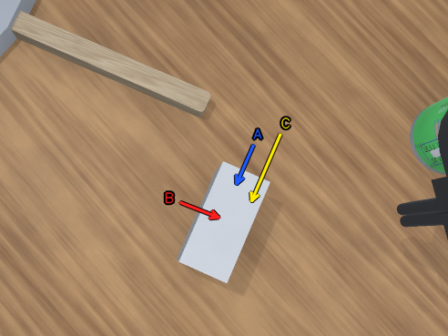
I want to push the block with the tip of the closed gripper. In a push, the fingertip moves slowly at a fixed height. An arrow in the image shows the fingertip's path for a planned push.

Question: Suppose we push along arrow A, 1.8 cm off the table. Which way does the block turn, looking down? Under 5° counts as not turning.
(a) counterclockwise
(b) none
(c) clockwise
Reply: b
